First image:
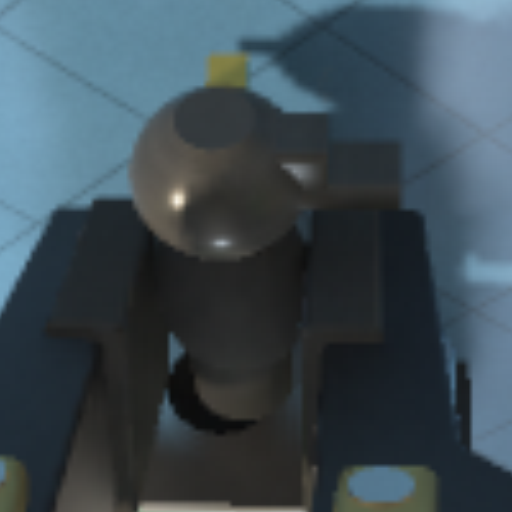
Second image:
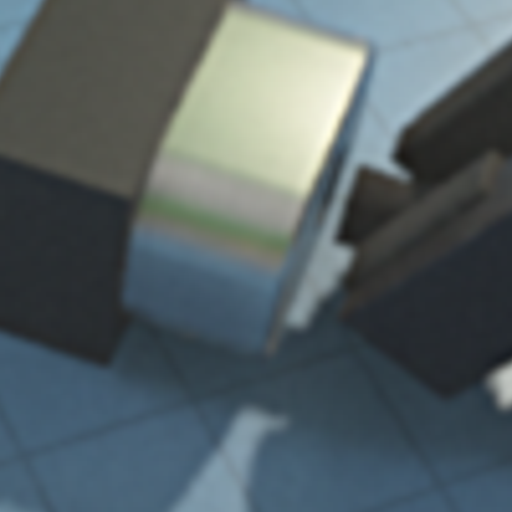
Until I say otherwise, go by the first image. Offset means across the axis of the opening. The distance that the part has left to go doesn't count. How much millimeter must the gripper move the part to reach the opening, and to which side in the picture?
2 mm to the left

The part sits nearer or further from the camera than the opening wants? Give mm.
Nearer, 1 mm.

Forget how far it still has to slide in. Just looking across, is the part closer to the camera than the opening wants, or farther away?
closer
